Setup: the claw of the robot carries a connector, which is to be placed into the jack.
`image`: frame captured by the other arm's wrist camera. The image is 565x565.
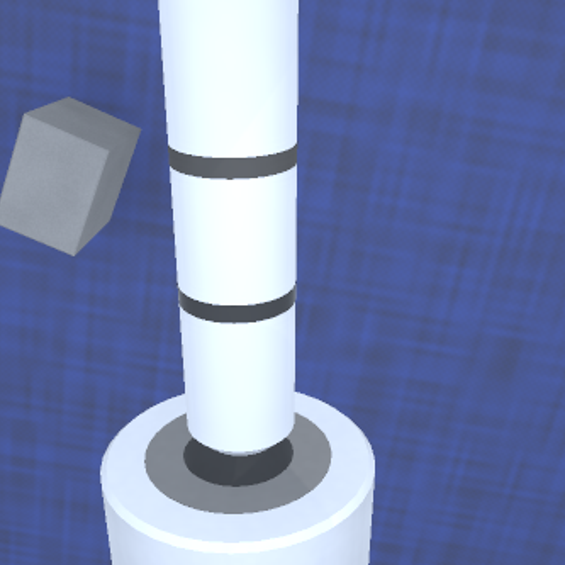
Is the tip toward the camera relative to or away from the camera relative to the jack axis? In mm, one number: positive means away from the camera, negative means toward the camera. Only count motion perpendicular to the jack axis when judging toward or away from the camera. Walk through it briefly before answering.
Tip at (241, 433), jack at (238, 452)
Gap along the axis ≈ 3.0 mm
Pushed straight in, it lands at (242, 473)
Its miss has a component of 20.9 px toward the camera
Scale that way ≈ 9.57 px/mm
Offset = 20.9 / 9.57 = 2.2 mm
=> -2.2
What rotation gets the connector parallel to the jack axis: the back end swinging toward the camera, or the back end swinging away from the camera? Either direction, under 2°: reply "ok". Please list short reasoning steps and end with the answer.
Tip at (241, 433)
20 mm back along its center line: (231, 88)
If it were straight, that would be at (231, 88)
The difference has a component of 0.3 px toward the camera
At about 3.76 px/mm, that's 0.3 / 3.76 = 0.1 mm
Its back end leans asin(0.1 / 20) = 0° that way
=> ok
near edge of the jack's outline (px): (239, 487)
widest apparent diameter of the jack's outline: 110 px
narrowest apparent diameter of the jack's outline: 65 px
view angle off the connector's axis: 55°
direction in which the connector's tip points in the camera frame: [0.00, 0.88, 0.47]
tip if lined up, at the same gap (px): (237, 413)
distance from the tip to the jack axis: 2.2 mm
